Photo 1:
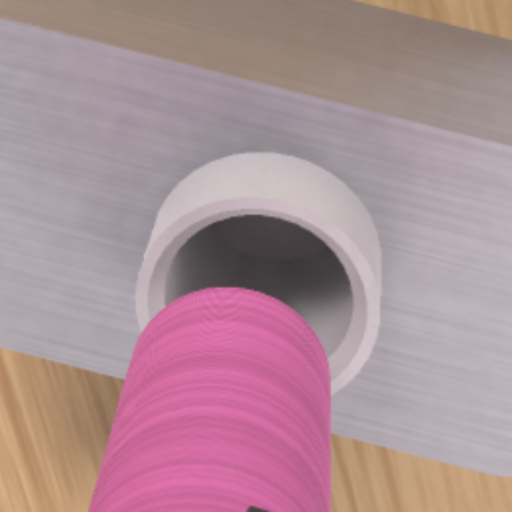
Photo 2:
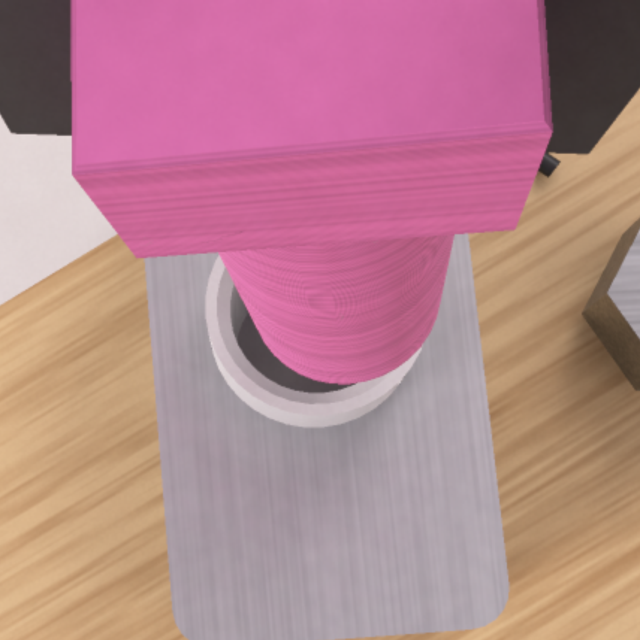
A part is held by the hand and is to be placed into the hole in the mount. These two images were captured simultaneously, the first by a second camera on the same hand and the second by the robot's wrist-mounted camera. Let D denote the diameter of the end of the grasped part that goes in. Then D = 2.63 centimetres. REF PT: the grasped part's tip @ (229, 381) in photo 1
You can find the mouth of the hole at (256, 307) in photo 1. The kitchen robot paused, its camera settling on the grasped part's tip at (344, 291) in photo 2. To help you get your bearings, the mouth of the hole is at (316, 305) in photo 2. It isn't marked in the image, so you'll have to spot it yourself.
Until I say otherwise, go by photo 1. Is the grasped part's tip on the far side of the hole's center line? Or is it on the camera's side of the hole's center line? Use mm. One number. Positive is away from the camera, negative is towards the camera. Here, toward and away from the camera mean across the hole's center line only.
2.9
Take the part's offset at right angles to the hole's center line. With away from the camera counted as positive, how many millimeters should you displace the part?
-2.9 mm
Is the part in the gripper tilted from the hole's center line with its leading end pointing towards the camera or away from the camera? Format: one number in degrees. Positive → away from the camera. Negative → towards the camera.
6
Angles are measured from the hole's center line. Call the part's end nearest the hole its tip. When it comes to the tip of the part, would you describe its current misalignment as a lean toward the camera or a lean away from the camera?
Away
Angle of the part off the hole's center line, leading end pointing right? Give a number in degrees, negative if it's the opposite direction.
-1
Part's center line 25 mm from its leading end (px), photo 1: (213, 493)
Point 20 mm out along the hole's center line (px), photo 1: (242, 395)
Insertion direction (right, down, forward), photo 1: [0.10, -0.29, 0.95]
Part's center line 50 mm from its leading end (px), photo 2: (326, 157)
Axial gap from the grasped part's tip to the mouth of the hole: 13.5 mm
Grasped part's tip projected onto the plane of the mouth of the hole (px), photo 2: (338, 313)
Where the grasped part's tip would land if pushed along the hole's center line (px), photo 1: (240, 323)
